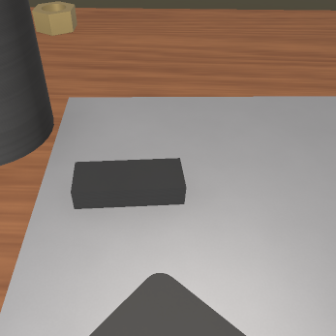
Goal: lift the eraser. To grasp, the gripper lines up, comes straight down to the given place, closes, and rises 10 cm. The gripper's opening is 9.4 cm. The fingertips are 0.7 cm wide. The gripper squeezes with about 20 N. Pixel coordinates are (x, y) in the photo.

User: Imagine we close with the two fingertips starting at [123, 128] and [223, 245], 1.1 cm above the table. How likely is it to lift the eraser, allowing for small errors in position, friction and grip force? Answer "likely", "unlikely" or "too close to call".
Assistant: too close to call
